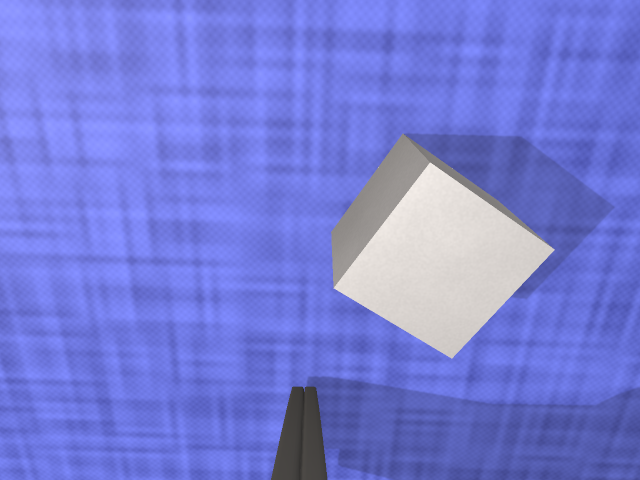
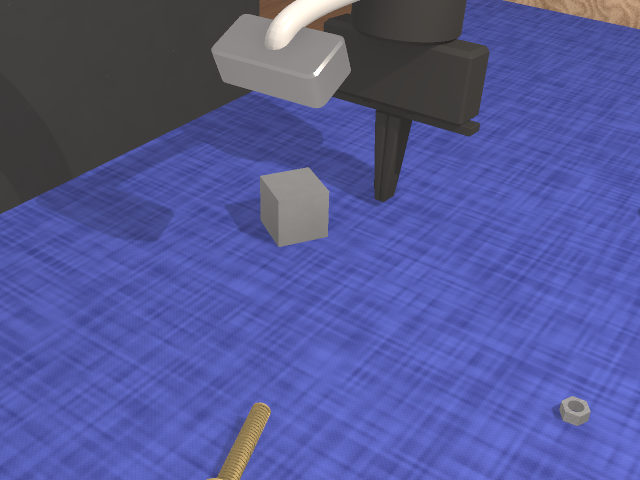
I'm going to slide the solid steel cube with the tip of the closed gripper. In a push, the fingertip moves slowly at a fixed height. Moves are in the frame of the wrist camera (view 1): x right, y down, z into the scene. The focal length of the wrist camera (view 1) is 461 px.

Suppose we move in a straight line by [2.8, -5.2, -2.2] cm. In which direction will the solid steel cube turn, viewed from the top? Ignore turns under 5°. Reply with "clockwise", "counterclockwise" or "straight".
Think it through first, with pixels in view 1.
The push goes from [304, 400] to [396, 249].
In view 1, it goes mostly up.
The center of mass is at [425, 239]. Projected to the push's height, it's at [416, 221].
The push's line passes through the center of mass.
Pushing up, through the center of mass, slides it with almost no turn.
Answer: straight

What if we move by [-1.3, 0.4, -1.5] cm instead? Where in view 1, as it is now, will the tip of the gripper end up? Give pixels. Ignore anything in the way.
[261, 429]

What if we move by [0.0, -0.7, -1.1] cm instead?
[303, 390]
